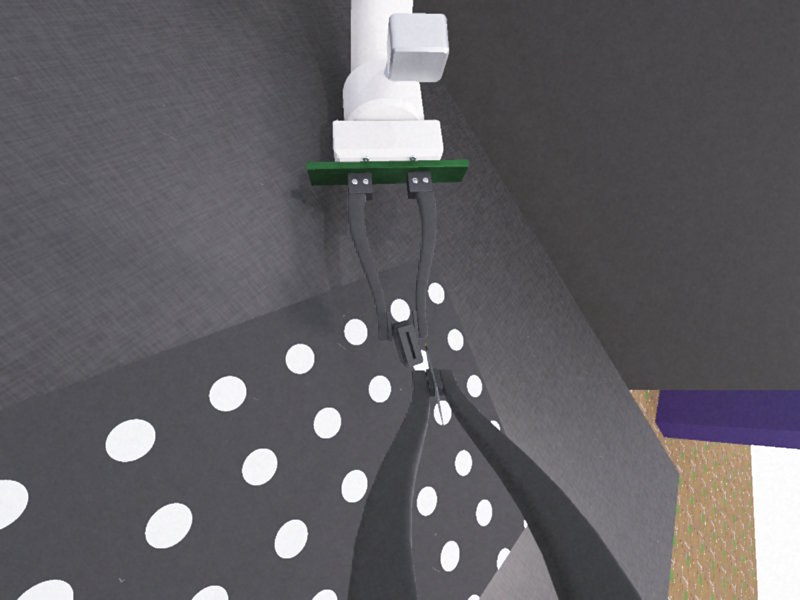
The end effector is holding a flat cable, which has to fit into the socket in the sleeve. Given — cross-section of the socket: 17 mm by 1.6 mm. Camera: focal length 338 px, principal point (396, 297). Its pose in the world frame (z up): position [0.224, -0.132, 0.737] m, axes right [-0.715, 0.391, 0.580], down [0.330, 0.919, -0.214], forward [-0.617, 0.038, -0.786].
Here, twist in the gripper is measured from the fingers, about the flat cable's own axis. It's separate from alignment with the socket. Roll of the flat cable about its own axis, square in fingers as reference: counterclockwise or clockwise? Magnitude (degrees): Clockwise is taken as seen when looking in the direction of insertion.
counterclockwise, 8 deg
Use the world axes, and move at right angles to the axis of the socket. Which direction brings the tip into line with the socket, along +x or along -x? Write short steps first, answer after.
Move right ≈ -2.7 mm, along [-0.80, 0.40, 0.45]
Move toward the bottom of the picture ≈ -3.2 mm, along [0.35, 0.92, -0.19]
x: -2.7 × -0.8 + -3.2 × 0.35 = 1.0 mm
=> +x
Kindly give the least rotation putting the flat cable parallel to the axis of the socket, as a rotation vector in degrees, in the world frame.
[7, -13, -4]
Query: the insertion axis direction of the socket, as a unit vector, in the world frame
[-0.49, 0.00, -0.87]
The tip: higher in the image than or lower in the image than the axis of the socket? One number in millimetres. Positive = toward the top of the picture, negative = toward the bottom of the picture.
-3.2
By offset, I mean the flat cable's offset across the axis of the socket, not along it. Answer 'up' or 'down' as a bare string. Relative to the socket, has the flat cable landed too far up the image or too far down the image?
down
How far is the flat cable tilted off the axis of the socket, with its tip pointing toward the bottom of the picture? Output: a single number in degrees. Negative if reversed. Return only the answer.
-13
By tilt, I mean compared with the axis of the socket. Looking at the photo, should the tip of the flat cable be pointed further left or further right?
It should be pointed further left.
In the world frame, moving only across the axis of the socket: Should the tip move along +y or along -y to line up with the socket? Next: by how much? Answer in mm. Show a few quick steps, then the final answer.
Move right ≈ -2.7 mm, along [-0.80, 0.40, 0.45]
Move toward the bottom of the picture ≈ -3.2 mm, along [0.35, 0.92, -0.19]
y: -2.7 × 0.4 + -3.2 × 0.92 = -4.0 mm
=> -y, 4.0 mm
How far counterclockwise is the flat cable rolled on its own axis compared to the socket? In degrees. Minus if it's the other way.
-5
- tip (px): (427, 357)
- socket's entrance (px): (410, 345)
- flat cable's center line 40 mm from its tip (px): (436, 394)
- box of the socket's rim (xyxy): [405, 331, 416, 359]
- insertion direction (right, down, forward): [-0.16, 0.03, 0.99]
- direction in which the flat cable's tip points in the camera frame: [-0.01, -0.20, 0.98]
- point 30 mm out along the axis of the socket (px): (422, 351)
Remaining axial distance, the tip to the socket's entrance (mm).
Can't tell exactly from nearly end-on: probably 22 to 44 mm. A side view would help.
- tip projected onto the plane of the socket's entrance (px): (415, 350)
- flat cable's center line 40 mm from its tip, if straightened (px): (452, 372)
